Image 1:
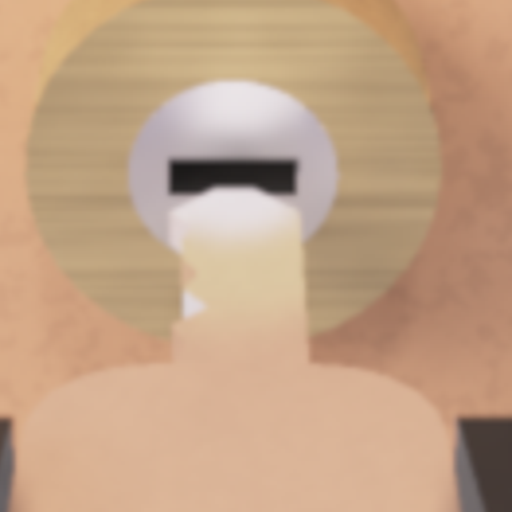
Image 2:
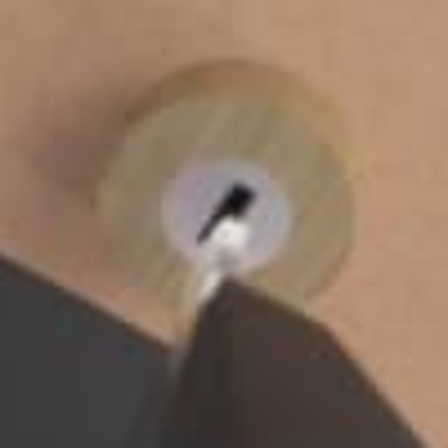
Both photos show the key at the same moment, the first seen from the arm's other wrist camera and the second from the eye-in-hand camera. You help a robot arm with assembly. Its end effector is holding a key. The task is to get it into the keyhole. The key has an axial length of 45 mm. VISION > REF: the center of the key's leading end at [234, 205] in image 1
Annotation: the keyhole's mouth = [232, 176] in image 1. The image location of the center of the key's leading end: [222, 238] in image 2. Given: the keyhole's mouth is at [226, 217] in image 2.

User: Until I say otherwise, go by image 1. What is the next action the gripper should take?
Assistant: It's lined up and straight, so slide it straight in.
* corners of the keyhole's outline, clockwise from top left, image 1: [167, 157], [298, 157], [297, 194], [168, 195]
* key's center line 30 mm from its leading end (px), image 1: [234, 476]
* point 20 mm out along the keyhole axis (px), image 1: [233, 332]
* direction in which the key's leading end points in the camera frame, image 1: [0.00, -0.51, 0.86]
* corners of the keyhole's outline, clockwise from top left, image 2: [235, 180], [258, 193], [217, 252], [194, 239]
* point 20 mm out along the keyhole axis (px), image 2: [202, 317]
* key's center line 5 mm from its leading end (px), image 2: [216, 262]
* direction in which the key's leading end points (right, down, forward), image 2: [0.08, -0.59, 0.81]
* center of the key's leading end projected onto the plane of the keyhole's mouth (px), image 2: [226, 218]
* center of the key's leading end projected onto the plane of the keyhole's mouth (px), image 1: [234, 174]
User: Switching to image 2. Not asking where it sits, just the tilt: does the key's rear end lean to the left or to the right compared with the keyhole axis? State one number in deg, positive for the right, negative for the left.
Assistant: 0
